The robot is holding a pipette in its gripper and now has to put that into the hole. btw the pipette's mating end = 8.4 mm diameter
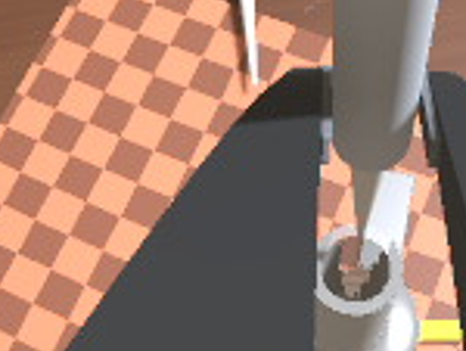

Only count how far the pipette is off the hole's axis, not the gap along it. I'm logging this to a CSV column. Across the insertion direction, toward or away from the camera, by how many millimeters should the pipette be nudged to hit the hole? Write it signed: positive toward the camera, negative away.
5.7
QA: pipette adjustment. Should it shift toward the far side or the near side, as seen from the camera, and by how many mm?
Near side, 5.7 mm
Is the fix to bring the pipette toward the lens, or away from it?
Toward the lens, 5.7 mm.
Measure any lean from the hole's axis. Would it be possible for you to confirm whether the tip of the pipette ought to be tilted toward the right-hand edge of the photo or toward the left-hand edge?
It ought to be tilted toward the left-hand edge.
